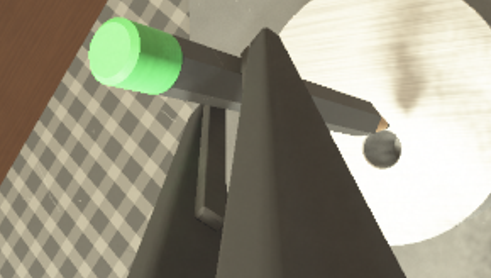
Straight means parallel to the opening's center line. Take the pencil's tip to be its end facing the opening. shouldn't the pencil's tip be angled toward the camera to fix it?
no
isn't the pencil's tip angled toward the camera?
yes
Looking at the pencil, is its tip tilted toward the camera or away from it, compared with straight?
toward
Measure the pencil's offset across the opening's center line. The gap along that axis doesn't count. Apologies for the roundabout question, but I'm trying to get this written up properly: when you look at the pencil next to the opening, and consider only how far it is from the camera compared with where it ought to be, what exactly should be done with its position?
Move it farther from the camera
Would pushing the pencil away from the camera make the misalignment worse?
No
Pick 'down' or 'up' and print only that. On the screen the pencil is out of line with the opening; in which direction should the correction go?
down
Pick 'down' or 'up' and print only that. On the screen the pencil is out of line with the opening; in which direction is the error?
up
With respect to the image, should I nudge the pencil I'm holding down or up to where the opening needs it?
down
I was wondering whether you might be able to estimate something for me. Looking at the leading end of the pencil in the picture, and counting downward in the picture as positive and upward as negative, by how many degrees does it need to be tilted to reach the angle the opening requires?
-4°
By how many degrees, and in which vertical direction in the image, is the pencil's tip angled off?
4° down
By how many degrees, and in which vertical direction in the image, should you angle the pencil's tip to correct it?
4° up
